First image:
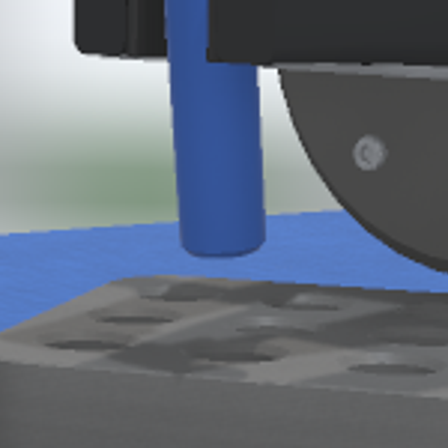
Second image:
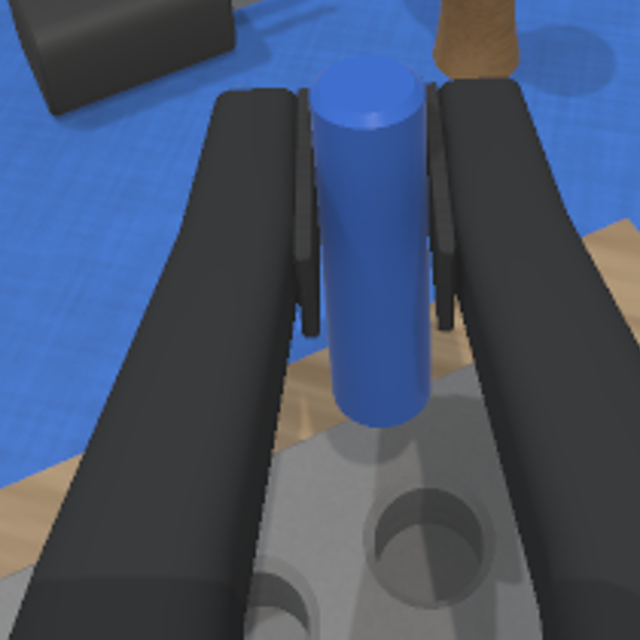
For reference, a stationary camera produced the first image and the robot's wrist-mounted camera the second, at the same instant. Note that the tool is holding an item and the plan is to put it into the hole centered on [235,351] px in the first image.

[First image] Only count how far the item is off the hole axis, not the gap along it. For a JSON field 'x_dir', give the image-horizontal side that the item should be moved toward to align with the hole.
right

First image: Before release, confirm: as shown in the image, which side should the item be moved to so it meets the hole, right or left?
Right

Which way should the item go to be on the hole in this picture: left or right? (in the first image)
right

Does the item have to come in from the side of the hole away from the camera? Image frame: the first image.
No

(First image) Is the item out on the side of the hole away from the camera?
No

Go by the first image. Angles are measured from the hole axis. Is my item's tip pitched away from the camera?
Yes.

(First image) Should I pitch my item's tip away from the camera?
No.

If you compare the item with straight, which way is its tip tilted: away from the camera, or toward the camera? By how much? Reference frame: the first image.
Away from the camera, 7 degrees

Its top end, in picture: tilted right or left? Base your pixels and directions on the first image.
left

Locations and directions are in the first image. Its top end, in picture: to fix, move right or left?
right
